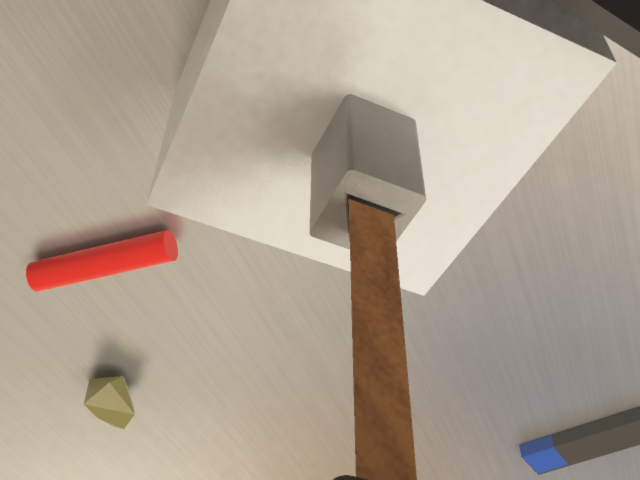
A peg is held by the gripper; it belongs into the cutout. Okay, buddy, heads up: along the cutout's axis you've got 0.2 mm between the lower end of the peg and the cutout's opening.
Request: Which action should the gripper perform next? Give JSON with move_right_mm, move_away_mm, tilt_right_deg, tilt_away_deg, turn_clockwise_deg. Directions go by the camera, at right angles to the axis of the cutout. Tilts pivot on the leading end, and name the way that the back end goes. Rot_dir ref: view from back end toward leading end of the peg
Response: {"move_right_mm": 0.3, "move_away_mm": 0.2, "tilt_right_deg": 0, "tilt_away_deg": 0, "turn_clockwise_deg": 0}
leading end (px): [364, 216]
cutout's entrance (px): [366, 216]
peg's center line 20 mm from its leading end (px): [369, 305]
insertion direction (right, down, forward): [0.01, -0.70, 0.72]
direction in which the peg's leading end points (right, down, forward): [0.01, -0.70, 0.72]
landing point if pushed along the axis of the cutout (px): [364, 216]
